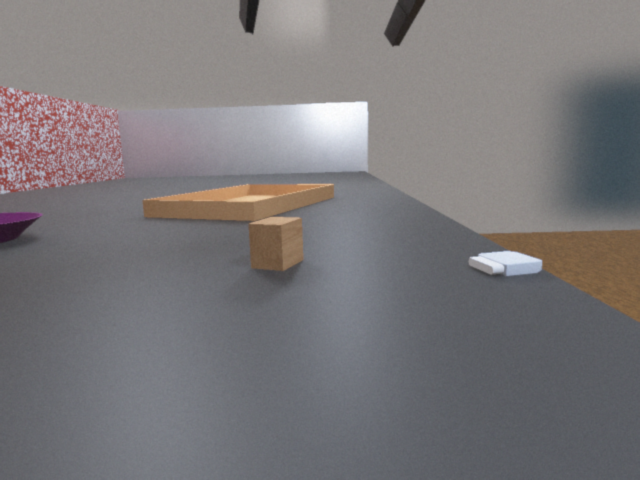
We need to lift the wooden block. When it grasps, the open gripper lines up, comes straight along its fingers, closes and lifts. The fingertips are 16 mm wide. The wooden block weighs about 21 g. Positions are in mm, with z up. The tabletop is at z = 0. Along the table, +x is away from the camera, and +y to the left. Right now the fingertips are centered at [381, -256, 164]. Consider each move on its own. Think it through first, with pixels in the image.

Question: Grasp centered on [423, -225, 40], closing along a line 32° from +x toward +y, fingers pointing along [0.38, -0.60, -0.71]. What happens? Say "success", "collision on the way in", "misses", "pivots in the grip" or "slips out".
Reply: Open fingertips: [263, 206] and [323, 218]
Their height above the table: 40 mm
Way in: clear.
The fingers overlap it by 1 mm from their tips.
They meet a corner or a slope.
That's too steep for friction to hold.
Answer: slips out

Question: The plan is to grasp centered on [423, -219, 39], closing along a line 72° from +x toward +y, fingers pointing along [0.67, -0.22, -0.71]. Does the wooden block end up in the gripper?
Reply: Open fingertips: [228, 212] and [343, 214]
Their height above the table: 39 mm
Way in: clear.
The fingers overlap it by 3 mm from their tips.
Width at the pads: 27 mm
Once gripped, the pads press on it about 5° from head-on.
Weight: about 21 g
Center of mass: [277, 242]
The pads can hold that.
Answer: Yes.

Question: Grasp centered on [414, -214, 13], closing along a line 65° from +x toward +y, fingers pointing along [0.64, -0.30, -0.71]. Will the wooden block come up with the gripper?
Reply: Open fingertips: [226, 242] and [335, 250]
Their height above the table: 13 mm
Way in: clear.
The fingers overlap it by 32 mm from their tips.
Width at the pads: 28 mm
Once gripped, the pads press on it head-on.
Weight: about 21 g
Center of mass: [277, 242]
The pads can hold that.
Answer: Yes

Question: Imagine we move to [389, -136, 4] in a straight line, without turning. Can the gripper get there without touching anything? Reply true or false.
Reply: Path of the gripper's tip: [323, 34] to [172, 267]
Height above the table: 164 mm to 4 mm
After 154 mm, a finger hits the wooden block at [272, 221].
Answer: false

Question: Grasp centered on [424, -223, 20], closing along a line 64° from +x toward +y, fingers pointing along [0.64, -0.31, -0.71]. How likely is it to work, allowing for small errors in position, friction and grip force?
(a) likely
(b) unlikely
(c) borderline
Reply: Open fingertips: [238, 232] and [345, 239]
Their height above the table: 20 mm
Way in: clear.
The fingers overlap it by 30 mm from their tips.
Width at the pads: 28 mm
Once gripped, the pads press on it head-on.
Weight: about 21 g
Center of mass: [277, 242]
The pads can hold that.
Answer: a
